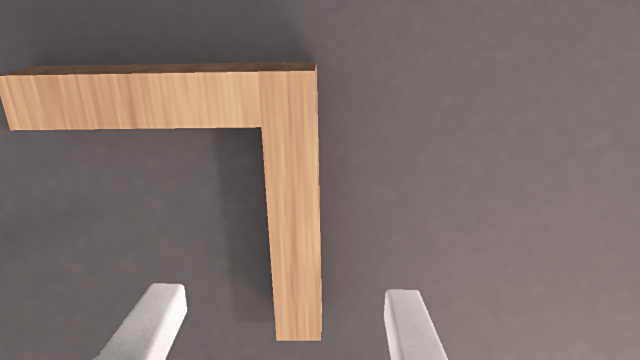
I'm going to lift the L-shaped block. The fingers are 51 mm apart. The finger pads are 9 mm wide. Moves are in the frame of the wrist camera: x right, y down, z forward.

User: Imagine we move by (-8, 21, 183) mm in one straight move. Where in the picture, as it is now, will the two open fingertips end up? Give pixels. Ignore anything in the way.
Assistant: (255, 259) and (333, 260)

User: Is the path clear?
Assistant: No
